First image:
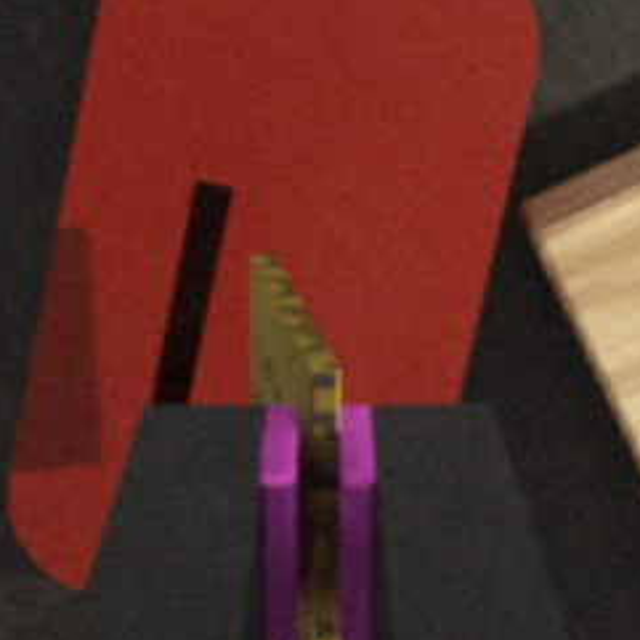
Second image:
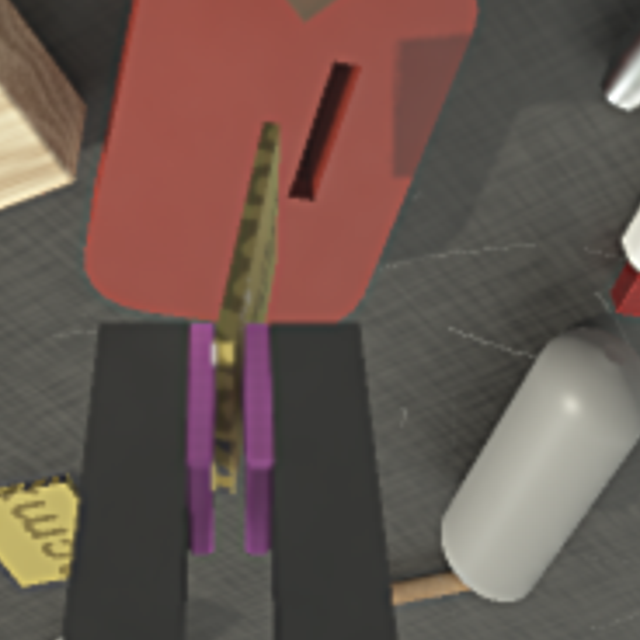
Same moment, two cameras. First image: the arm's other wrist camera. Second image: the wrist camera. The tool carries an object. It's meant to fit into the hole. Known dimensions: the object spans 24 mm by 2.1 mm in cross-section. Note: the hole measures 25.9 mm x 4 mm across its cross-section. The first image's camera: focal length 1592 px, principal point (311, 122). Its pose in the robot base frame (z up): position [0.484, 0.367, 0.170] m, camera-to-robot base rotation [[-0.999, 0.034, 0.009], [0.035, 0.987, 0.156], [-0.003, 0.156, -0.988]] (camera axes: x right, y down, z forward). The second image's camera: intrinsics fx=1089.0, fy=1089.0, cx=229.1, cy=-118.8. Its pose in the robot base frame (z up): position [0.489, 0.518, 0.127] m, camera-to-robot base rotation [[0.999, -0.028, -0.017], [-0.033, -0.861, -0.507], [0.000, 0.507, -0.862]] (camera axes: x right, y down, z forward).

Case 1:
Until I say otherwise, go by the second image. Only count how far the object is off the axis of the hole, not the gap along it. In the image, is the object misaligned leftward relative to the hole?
Yes
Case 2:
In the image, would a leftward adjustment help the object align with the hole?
No
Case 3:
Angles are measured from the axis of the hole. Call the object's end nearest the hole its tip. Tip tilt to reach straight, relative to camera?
3° toward the camera.
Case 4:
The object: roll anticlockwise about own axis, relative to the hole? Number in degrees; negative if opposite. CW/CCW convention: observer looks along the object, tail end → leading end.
12
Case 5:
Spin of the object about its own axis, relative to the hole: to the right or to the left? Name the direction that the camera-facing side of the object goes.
Left
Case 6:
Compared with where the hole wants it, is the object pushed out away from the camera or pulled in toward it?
Pulled in
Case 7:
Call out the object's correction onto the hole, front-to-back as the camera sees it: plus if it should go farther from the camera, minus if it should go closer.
+3.7 mm
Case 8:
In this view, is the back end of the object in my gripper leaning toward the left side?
Yes
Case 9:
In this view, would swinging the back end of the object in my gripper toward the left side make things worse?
Yes
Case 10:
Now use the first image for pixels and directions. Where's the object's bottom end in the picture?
(262, 378)
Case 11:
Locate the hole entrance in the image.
(188, 306)
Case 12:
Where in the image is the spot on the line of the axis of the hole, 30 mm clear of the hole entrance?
(160, 404)
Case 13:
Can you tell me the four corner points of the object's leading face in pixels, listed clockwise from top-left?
(250, 254), (273, 253), (274, 499), (252, 500)
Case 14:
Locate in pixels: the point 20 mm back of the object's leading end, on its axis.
(298, 462)
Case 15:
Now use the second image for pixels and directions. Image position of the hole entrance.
(323, 134)
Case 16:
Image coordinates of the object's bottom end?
(270, 194)
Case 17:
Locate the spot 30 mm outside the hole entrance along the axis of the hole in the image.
(342, 318)
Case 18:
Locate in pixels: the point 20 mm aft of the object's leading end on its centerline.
(243, 324)
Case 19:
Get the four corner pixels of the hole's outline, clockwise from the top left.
(333, 60), (362, 65), (314, 201), (287, 197)
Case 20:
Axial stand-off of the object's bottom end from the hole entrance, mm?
13.9 mm
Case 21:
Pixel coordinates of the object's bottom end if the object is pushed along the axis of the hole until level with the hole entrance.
(266, 117)
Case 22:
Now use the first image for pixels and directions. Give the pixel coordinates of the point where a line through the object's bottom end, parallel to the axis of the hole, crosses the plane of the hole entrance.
(267, 335)
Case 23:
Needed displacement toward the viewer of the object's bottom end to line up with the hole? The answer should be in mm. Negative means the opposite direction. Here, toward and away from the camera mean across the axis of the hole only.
1.4
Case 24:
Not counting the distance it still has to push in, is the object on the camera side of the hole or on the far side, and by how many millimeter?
On the far side, 1.4 mm.
